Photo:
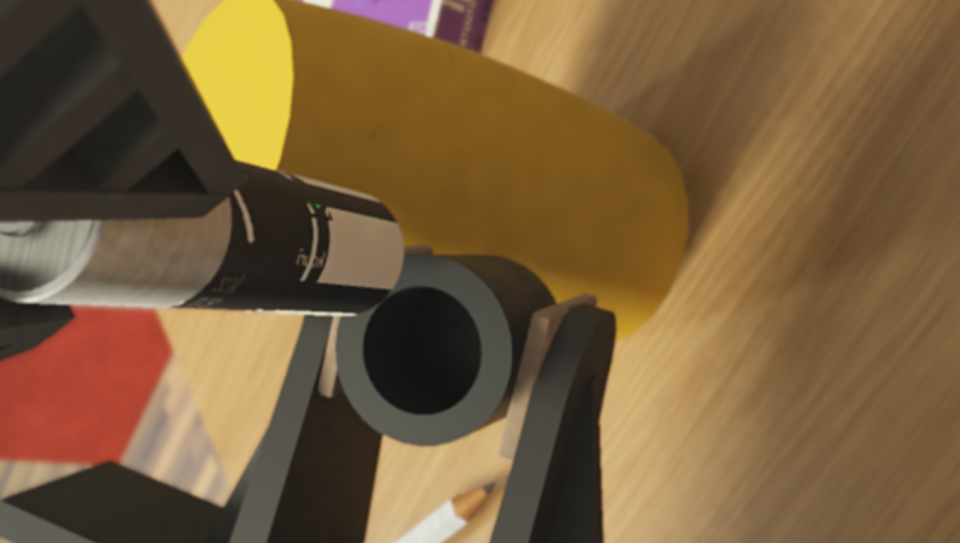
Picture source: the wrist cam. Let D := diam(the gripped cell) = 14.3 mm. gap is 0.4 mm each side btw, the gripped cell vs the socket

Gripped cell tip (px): (349, 253)
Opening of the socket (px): (420, 350)
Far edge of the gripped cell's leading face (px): (295, 260)
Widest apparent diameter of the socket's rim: 129 px
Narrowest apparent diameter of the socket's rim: 118 px
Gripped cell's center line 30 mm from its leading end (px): (191, 229)
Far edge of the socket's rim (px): (362, 355)
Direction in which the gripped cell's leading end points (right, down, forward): [0.36, 0.10, 0.93]
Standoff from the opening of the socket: 5.0 mm
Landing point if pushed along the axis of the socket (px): (367, 253)
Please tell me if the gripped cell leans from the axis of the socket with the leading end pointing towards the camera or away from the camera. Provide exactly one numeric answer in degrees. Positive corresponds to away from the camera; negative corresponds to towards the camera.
-1.4
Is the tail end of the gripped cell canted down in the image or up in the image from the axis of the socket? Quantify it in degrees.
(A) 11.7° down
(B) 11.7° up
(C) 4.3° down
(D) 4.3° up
D
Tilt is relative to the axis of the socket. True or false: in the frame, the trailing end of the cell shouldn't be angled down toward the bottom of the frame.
False
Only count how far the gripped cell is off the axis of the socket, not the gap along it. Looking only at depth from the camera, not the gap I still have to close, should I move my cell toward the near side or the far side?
Toward the near side.
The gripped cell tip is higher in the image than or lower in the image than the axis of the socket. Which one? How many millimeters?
Higher, 12.1 mm
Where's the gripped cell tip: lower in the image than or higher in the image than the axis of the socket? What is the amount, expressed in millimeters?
Higher, 12.1 mm
